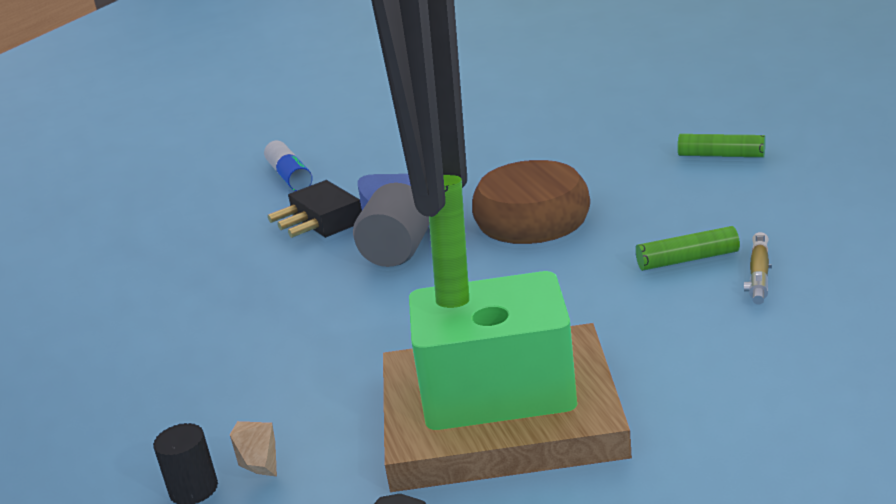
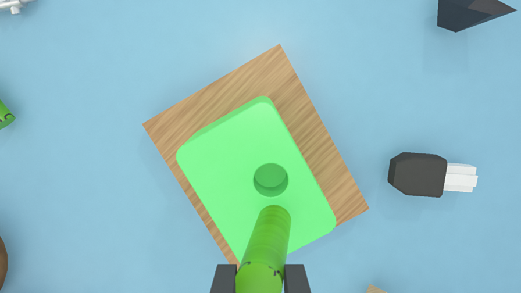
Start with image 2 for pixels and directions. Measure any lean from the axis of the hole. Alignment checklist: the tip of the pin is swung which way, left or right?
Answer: right
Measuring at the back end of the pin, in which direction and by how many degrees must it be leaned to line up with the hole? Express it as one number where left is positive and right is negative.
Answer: -7°
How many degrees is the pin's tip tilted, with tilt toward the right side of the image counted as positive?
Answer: 7°
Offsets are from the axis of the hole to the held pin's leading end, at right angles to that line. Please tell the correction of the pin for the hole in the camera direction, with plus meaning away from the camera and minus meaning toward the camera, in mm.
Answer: -13.4 mm
